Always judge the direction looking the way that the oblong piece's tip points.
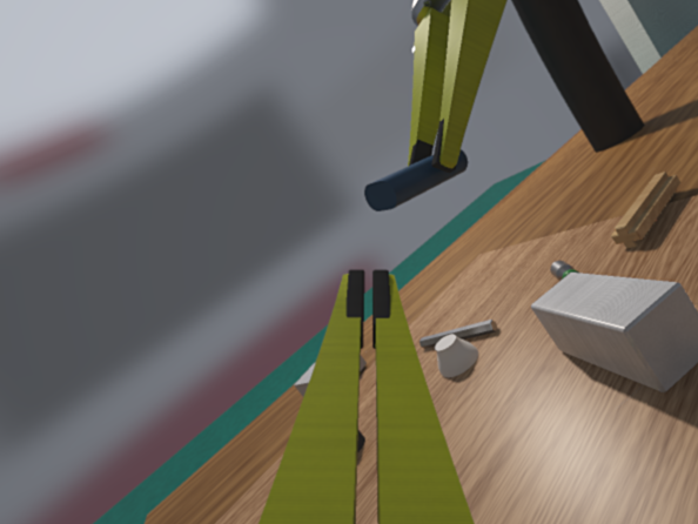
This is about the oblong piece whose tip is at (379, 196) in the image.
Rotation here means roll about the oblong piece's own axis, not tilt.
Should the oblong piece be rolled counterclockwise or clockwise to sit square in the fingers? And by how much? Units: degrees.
clockwise, 14 deg
